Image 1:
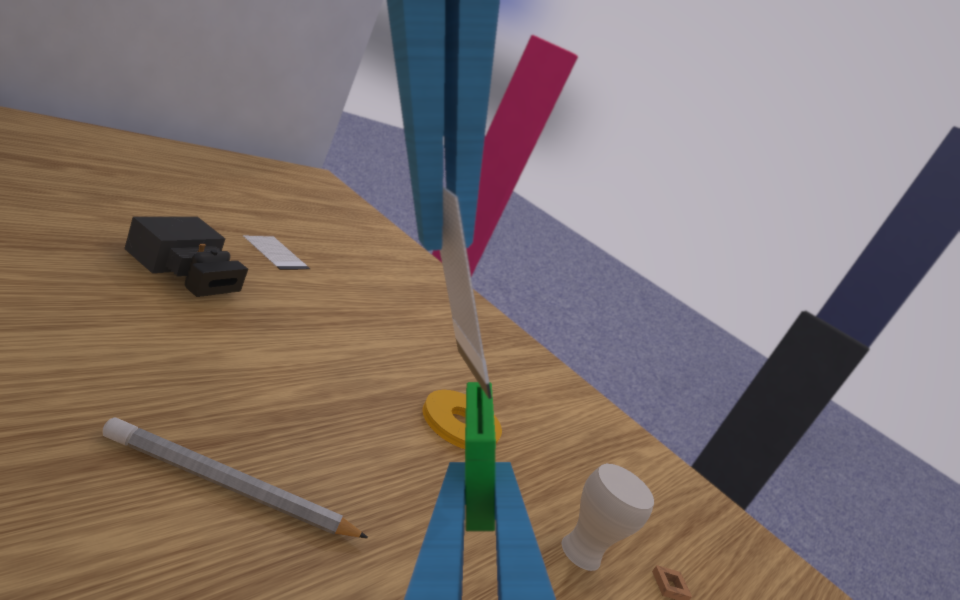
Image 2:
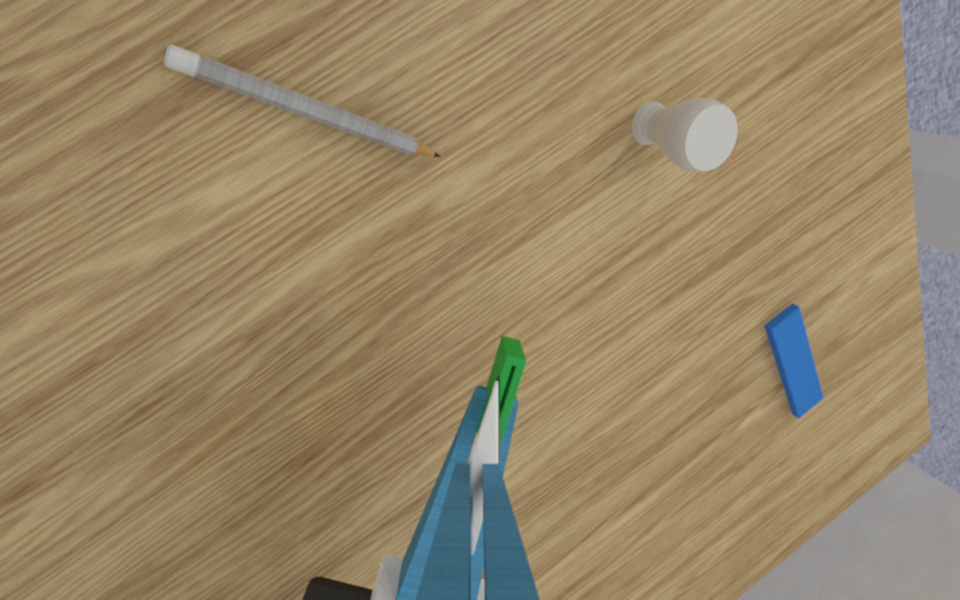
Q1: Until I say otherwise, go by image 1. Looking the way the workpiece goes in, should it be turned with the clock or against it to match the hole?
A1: With it
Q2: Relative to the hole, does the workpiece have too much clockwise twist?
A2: No.
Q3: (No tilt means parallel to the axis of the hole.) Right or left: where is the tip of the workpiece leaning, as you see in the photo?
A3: right
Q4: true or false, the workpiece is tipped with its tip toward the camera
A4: false
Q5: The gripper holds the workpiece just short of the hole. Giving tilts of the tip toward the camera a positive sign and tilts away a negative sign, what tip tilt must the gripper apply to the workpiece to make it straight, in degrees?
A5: +7°
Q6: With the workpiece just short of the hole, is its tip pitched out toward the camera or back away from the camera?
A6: Back away from the camera
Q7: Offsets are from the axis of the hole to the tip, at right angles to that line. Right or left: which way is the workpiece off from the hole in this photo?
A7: It's off to the left.
